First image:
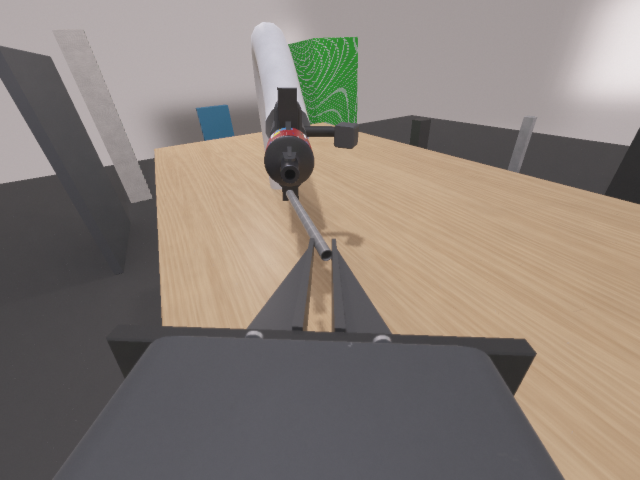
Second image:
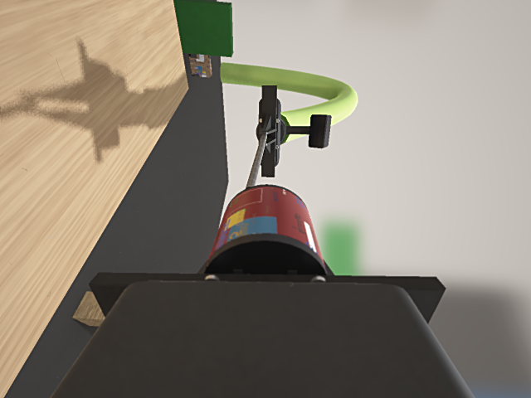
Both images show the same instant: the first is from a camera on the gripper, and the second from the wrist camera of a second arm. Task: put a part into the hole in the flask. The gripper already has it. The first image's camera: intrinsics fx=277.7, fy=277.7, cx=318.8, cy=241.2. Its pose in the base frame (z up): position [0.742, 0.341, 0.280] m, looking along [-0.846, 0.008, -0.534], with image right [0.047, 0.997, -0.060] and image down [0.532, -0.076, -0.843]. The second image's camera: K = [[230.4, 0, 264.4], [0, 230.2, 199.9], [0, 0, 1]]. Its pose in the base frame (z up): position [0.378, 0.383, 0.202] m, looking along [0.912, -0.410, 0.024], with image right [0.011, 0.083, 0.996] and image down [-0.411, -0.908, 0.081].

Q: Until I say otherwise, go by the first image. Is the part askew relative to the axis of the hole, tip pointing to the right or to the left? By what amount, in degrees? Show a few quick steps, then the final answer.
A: Tip at x=289, y=193
50 mm back along its center line: x=303, y=215
If it were straight, that would be at x=290, y=222
The difference has a component of 12.5 px to the right
At about 1.53 px/mm, that's 12.5 / 1.53 = 8.2 mm
Its rear end leans asin(8.2 / 50) = 9° that way, so its tip points to the left
=> left, 9 degrees

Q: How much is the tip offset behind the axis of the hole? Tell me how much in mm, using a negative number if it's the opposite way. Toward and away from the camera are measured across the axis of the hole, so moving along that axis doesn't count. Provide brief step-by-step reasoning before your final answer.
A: The first image: tip at x=289, y=193, hole at x=290, y=174
The second image: tip at x=249, y=190, hole at x=267, y=194
Let g be the gap along the axis, d the offset away from the first image's camera, and s the offset to the right in the first image
s ≈ -0.9 mm
In the first image it looks 14.8 mm out along the axis: 0.31 g + 0.95 d + 0.01 s = 14.8
In the second image it looks 3.0 mm out along the axis: 0.44 g - 0.01 d + 0.9 s = 3.0
Solving: g = 8.9 mm, d = 12.7 mm
=> 12.7

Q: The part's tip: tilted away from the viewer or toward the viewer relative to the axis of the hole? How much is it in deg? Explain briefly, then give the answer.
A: Tip at x=289, y=193
50 mm back along its center line: x=303, y=215
If it were straight, that would be at x=290, y=222
The difference has a component of 5.5 px toward the viewer
At about 1.37 px/mm, that's 5.5 / 1.37 = 4.0 mm
Its rear end leans asin(4.0 / 50) = 5° that way, so its tip points away from the viewer
=> away, 5 degrees
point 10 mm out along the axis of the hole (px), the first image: x=290, y=178
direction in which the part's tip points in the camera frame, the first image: [-0.26, -0.44, 0.86]
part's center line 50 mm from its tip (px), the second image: x=258, y=158
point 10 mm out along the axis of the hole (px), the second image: x=267, y=188
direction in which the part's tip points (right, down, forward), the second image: [-0.10, 0.60, -0.80]
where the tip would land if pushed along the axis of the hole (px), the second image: x=248, y=195
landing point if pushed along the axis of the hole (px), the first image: x=289, y=189

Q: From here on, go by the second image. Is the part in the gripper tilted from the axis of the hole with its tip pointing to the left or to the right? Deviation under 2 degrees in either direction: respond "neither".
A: left

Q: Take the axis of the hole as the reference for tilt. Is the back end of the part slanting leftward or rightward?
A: It slants rightward.
